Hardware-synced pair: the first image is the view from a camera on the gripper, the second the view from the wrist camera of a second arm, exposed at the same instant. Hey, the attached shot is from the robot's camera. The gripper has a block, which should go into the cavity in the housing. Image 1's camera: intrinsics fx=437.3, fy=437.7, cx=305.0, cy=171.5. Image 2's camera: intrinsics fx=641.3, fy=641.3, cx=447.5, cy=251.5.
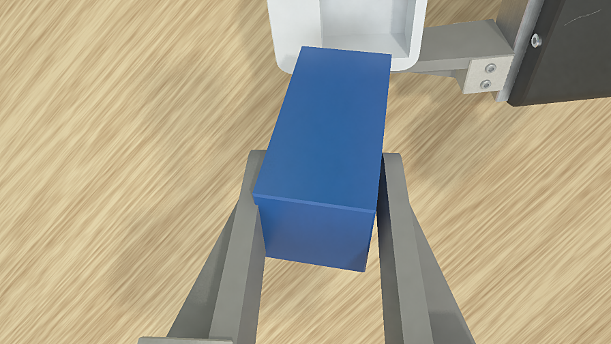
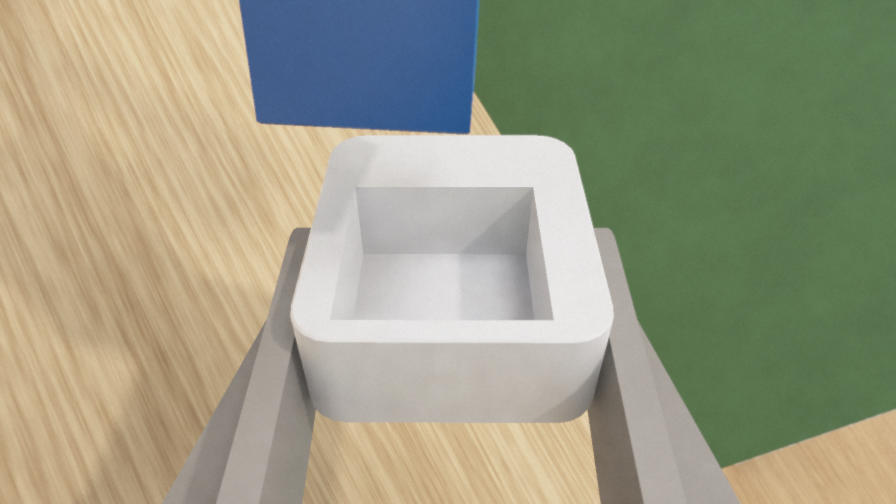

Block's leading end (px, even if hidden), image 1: [344, 85]
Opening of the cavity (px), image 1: [366, 20]
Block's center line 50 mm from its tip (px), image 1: [319, 205]
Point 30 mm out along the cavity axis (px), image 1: [371, 75]
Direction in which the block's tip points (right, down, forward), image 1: [0.18, -0.75, 0.64]
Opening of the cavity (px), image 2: [443, 246]
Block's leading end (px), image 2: [379, 93]
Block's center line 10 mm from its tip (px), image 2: [376, 23]
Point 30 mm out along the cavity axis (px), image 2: [441, 73]
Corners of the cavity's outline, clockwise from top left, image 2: [355, 186], [533, 187], [554, 320], [329, 320]
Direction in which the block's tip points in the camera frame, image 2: [-0.03, 0.83, 0.56]
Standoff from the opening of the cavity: 22.8 mm
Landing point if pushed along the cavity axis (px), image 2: [388, 214]
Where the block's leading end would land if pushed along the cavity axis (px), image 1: [343, 44]
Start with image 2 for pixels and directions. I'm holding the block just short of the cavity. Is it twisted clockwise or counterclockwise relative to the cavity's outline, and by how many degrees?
Clockwise, 3 degrees.
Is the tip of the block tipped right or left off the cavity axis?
Left
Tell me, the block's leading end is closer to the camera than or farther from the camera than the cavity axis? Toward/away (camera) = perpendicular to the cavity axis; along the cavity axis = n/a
Farther
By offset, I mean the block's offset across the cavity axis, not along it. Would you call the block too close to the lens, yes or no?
No
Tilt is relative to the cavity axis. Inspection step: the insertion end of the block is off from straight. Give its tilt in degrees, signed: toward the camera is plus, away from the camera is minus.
8°
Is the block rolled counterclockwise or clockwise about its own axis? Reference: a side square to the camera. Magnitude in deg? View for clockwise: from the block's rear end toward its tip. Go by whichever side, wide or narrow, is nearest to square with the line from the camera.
Clockwise, 9°
